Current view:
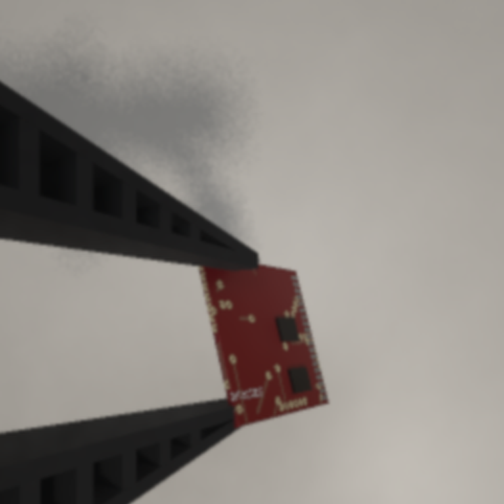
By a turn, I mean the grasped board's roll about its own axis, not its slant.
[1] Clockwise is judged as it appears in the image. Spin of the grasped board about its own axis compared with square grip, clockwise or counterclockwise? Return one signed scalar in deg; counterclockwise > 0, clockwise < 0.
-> 16
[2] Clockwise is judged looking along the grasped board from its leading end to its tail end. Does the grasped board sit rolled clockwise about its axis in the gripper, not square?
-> Yes
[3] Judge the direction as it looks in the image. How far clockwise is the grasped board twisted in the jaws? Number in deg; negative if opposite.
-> -16
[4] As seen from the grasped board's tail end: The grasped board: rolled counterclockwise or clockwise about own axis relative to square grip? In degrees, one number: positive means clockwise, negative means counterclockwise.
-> -16
